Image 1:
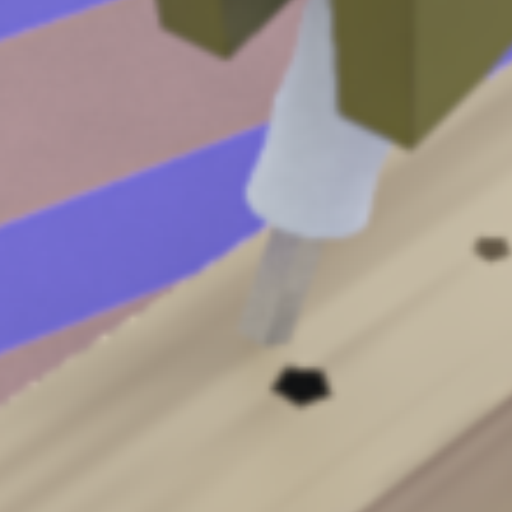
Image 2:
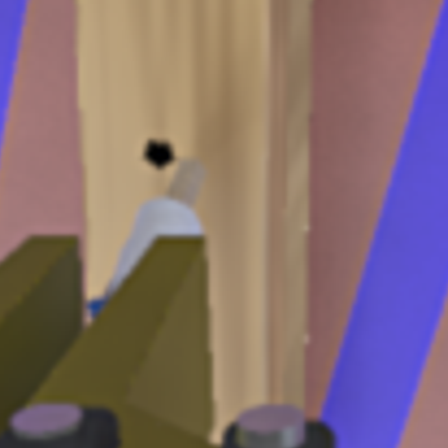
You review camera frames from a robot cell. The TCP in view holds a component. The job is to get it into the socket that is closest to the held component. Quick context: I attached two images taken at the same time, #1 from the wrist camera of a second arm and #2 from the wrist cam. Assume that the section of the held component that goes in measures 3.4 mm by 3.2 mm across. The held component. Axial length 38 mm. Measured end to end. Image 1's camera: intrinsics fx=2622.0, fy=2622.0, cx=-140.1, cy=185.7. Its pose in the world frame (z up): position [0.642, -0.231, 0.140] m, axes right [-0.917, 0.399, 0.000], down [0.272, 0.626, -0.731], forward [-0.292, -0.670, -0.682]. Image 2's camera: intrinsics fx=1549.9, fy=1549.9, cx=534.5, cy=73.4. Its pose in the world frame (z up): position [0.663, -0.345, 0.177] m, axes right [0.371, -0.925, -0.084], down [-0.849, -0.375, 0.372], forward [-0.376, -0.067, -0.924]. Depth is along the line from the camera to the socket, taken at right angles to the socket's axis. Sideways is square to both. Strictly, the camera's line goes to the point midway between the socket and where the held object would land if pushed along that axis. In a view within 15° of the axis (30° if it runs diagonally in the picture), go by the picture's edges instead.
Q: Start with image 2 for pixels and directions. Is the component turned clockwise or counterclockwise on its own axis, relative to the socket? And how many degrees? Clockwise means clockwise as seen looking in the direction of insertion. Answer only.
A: counterclockwise, 4°
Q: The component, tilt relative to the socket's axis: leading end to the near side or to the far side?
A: near side
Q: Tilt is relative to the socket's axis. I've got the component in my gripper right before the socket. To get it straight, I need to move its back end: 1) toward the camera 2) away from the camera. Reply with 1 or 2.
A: 1
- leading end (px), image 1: x=263, y=332
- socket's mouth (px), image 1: x=302, y=385
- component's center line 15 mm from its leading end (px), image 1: x=331, y=129
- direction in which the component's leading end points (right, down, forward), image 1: [-0.19, 0.83, 0.52]
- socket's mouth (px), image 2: x=159, y=153
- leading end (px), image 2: x=191, y=167
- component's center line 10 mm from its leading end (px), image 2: x=168, y=227
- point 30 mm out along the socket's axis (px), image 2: x=92, y=287
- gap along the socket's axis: 0.13 cm
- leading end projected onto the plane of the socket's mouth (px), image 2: x=194, y=162
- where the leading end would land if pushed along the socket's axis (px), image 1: x=262, y=348
